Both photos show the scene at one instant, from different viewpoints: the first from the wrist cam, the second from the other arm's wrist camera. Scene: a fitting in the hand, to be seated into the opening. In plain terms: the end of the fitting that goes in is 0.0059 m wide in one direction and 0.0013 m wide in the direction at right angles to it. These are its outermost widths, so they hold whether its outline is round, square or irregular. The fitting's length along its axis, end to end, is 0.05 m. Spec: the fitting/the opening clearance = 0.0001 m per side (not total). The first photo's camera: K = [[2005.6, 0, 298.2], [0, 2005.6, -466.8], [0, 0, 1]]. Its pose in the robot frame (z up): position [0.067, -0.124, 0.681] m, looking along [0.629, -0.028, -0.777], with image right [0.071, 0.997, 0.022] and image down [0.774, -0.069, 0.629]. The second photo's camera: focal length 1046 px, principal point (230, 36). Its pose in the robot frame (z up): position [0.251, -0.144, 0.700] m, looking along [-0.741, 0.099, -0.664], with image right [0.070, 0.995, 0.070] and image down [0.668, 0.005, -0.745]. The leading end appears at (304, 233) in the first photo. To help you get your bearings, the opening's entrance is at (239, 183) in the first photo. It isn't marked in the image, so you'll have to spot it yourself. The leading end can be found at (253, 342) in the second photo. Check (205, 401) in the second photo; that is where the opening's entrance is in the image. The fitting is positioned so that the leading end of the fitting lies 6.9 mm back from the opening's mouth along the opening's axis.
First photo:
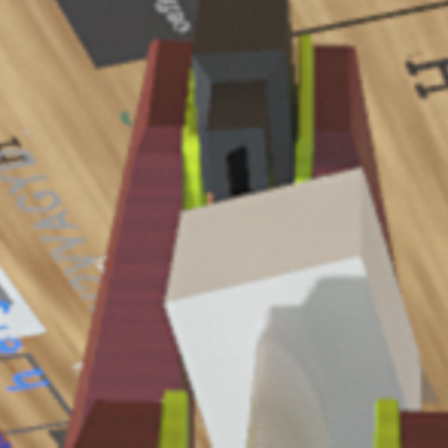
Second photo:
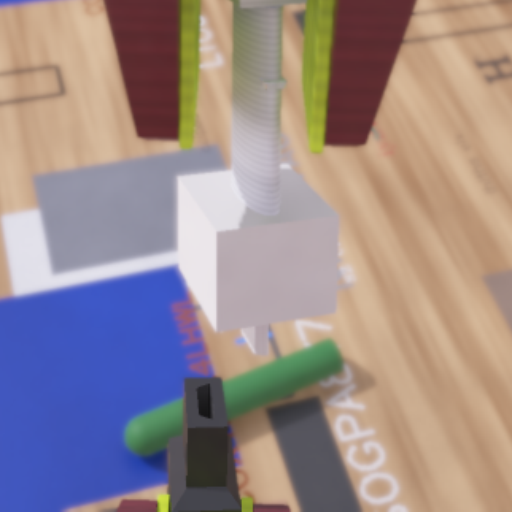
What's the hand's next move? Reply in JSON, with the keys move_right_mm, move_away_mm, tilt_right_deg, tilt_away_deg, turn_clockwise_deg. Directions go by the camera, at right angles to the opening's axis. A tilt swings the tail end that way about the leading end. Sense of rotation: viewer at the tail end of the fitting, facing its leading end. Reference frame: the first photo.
{"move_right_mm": -4.8, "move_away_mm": 0.5, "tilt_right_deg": 2, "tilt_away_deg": 1, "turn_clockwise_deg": 12}
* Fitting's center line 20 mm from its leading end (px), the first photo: (292, 416)
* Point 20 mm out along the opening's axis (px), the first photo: (226, 354)
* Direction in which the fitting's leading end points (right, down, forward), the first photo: [0.04, -0.20, 0.98]
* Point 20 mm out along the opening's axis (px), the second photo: (210, 228)
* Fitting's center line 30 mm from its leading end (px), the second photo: (256, 66)
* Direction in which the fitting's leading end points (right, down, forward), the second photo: [0.00, 0.97, 0.25]
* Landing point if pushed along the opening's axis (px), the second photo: (251, 400)
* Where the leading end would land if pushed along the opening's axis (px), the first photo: (305, 180)
